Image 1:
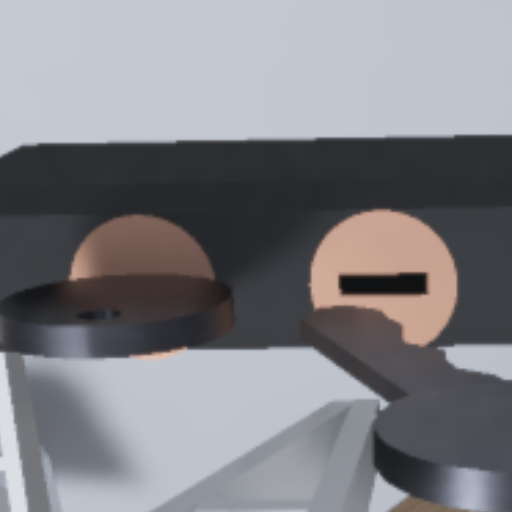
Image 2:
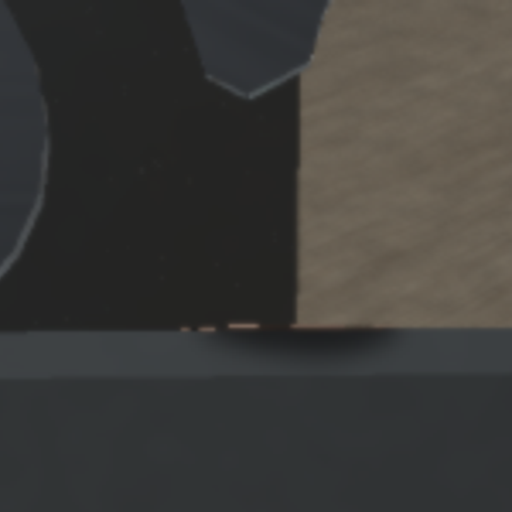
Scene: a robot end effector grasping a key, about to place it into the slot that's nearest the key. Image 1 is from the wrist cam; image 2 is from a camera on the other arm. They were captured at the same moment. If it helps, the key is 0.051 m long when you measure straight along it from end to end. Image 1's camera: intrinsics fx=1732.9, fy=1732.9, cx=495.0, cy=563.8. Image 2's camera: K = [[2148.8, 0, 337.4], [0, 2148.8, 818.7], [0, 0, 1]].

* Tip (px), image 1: (333, 316)
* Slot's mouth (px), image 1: (383, 284)
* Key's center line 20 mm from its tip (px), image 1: (417, 371)
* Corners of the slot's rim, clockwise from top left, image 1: (338, 274), (428, 272), (428, 295), (339, 296)
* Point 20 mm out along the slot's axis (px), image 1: (362, 334)
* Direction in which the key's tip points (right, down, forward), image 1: [-0.42, -0.35, 0.84]
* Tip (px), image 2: (227, 86)
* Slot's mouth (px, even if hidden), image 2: (293, 334)
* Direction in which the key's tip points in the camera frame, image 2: [-0.44, 0.88, 0.15]
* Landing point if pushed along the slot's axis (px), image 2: (232, 334)
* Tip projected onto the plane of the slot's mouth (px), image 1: (349, 285)

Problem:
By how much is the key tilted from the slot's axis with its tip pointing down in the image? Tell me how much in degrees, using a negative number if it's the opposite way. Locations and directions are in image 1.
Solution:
-0.7

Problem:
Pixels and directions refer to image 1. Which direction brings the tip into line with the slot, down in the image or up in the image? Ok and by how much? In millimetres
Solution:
Up, 0.1 mm

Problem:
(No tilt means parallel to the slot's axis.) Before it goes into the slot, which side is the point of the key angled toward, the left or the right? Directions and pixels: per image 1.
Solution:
It's angled toward the left.
